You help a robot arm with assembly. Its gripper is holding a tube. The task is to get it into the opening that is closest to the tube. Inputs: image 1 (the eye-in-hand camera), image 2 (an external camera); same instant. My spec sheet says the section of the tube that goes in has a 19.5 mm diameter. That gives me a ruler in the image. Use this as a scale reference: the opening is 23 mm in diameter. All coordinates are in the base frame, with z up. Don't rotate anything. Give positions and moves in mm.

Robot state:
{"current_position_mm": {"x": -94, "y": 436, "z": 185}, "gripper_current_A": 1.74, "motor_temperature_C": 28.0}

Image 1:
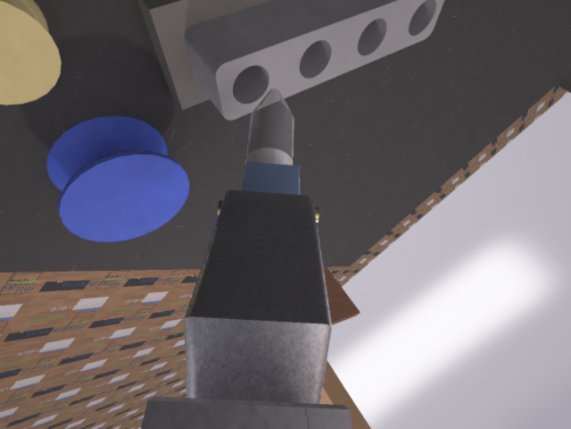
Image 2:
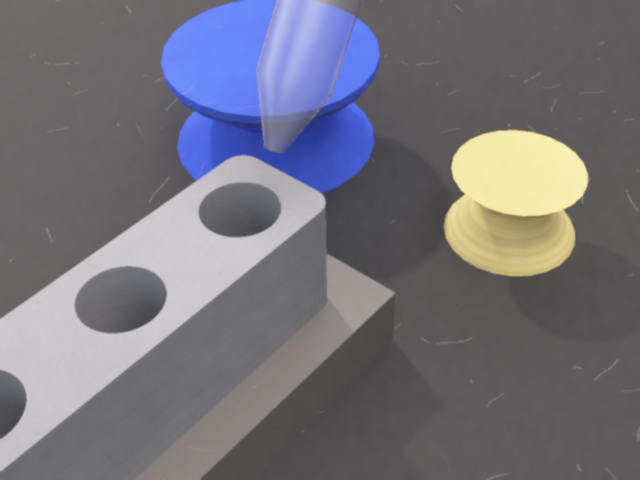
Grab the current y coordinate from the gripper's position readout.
436
